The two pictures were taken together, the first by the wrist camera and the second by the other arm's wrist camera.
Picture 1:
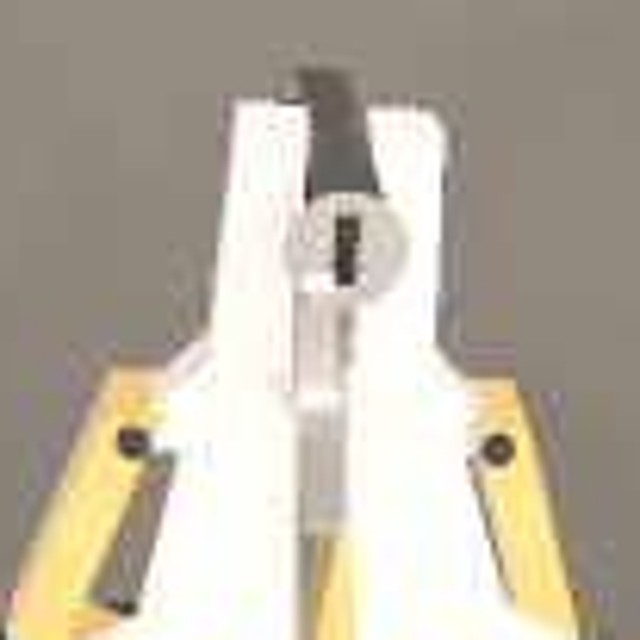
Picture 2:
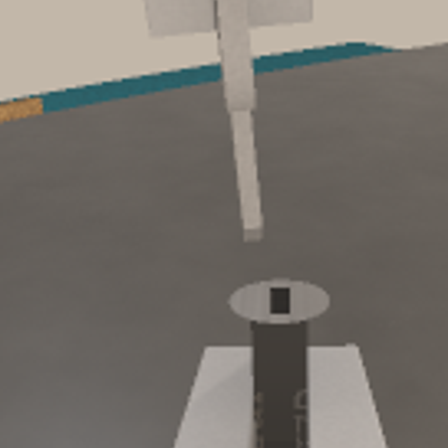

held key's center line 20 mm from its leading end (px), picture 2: (238, 99)
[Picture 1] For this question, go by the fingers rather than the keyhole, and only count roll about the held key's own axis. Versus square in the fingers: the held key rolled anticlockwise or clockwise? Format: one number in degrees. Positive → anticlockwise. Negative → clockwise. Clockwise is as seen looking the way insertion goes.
+1
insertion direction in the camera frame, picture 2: [0.01, 0.97, 0.26]
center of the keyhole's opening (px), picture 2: (279, 300)
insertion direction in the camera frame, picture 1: [-0.07, -0.24, 0.97]
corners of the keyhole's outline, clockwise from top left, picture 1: (337, 214), (361, 215), (355, 285), (331, 284)
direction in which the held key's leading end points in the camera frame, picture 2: [0.08, 0.96, 0.28]
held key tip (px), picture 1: (321, 274)
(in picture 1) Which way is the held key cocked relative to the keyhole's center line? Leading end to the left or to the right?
right
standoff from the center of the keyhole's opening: 0.9 cm
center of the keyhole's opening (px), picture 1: (346, 250)
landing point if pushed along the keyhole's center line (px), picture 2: (254, 296)
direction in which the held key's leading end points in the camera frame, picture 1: [0.00, -0.26, 0.96]
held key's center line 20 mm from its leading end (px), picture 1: (322, 369)
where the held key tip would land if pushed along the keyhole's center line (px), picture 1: (314, 239)
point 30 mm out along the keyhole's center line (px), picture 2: (276, 95)
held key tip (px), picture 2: (253, 237)
